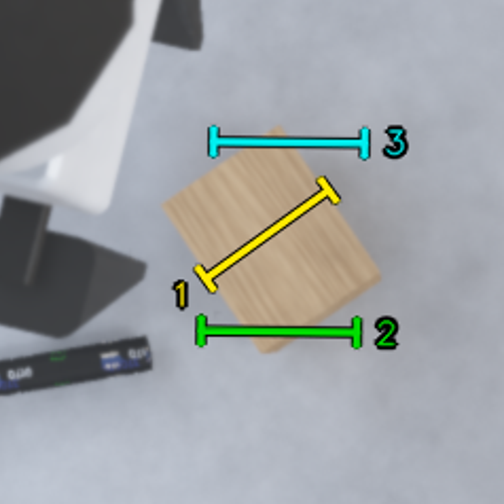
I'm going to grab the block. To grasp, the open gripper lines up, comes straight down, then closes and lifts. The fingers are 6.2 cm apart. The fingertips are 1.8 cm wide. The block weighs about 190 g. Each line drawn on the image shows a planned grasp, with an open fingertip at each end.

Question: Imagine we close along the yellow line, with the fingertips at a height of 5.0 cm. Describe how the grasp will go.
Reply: It's held firmly, and lifts cleanly.
